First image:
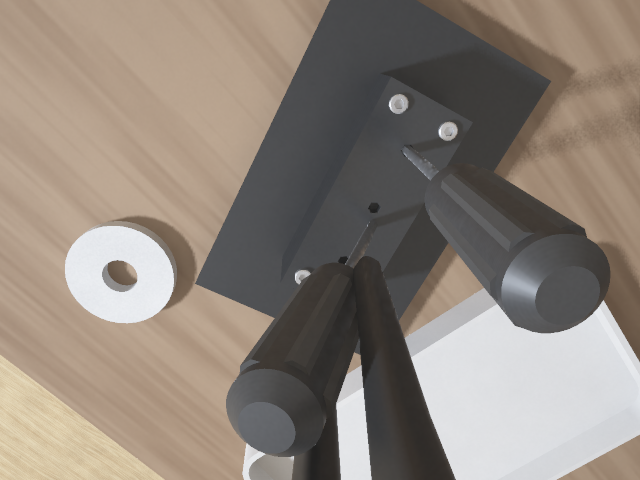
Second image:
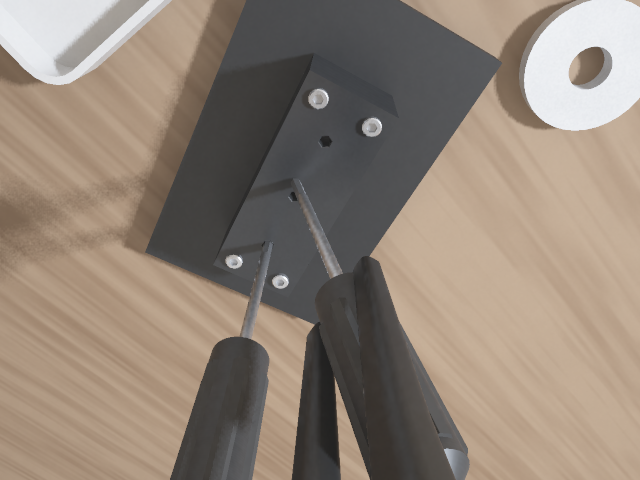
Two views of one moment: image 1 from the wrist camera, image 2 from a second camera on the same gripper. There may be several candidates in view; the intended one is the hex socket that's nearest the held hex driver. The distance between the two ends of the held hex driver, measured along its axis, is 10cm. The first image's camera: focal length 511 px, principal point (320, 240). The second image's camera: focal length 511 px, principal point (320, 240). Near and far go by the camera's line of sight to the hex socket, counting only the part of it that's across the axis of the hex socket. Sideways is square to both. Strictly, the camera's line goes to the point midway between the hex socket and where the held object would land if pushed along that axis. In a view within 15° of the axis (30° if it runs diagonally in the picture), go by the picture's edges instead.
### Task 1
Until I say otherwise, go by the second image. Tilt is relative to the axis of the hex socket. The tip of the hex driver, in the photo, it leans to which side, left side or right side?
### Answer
left
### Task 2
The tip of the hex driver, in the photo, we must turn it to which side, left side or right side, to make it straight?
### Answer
right
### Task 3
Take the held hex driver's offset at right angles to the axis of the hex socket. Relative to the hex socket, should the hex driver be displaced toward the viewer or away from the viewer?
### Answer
Away from the viewer
